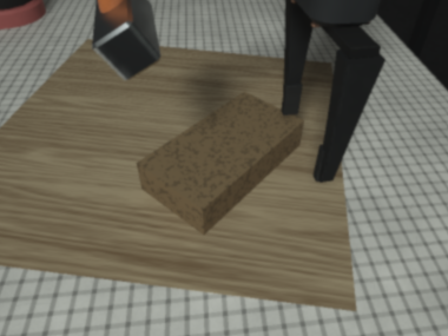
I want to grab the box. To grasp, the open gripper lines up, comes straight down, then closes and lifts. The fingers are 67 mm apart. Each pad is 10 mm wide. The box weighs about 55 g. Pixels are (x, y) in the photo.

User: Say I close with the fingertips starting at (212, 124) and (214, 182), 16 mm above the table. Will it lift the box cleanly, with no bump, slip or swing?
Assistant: No.
